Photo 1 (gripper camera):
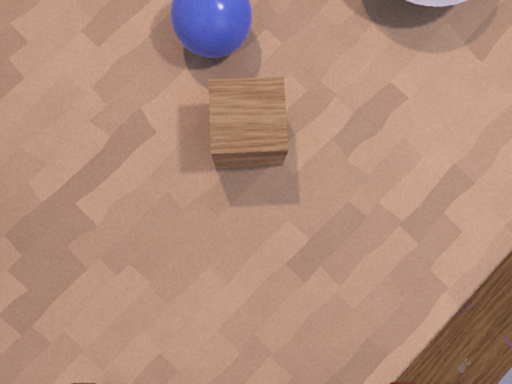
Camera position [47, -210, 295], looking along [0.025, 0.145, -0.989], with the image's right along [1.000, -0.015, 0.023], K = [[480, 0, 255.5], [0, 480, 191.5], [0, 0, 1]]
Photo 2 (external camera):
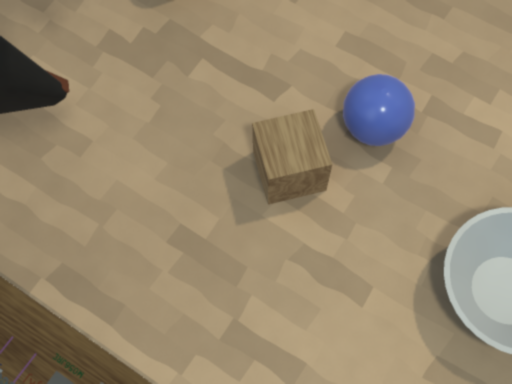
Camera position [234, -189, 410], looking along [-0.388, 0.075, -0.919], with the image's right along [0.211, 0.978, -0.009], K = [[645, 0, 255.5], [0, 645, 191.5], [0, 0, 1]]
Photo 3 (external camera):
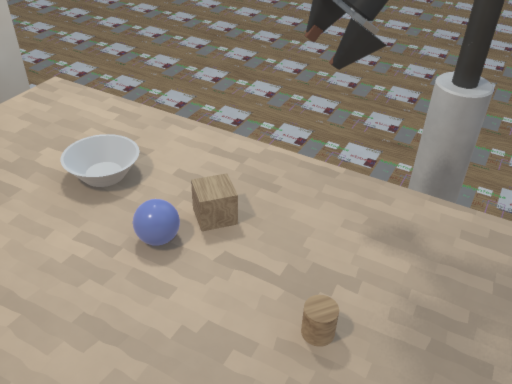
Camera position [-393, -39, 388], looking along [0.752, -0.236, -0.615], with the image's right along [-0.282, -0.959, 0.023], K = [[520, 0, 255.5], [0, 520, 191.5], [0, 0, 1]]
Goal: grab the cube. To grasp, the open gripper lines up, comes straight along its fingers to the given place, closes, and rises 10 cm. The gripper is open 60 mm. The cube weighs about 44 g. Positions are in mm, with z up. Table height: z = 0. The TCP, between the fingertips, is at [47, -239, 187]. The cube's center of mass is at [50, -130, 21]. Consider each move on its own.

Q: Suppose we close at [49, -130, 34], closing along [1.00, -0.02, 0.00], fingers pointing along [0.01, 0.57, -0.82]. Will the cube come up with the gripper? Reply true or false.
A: true

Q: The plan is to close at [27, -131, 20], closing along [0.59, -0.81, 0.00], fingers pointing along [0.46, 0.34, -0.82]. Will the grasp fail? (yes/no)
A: yes

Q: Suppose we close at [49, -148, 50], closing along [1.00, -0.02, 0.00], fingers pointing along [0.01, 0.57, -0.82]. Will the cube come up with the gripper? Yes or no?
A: No

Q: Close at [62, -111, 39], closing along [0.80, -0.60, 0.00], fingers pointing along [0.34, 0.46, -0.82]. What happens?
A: It slips out of the fingers as they lift.

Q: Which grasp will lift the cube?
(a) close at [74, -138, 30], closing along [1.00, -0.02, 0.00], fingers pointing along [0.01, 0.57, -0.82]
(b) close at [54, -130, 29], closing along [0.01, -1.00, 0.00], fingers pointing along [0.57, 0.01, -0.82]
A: (b)

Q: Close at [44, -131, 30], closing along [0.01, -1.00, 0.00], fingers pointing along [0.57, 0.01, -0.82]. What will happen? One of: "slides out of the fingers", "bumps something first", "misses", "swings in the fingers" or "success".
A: success

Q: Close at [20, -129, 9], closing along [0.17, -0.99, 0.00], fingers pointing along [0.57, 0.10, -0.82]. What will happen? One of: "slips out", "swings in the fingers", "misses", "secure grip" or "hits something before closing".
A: misses

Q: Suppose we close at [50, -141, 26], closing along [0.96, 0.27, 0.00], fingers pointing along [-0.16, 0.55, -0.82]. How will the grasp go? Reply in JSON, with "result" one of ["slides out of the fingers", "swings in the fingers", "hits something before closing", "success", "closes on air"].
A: {"result": "success"}

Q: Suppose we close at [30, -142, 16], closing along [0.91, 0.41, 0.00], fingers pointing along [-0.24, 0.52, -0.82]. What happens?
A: A finger hits the cube on the way in.

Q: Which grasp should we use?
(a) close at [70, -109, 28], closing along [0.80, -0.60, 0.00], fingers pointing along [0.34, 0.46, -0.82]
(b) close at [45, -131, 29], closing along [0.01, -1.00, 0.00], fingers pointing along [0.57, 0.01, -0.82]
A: (b)
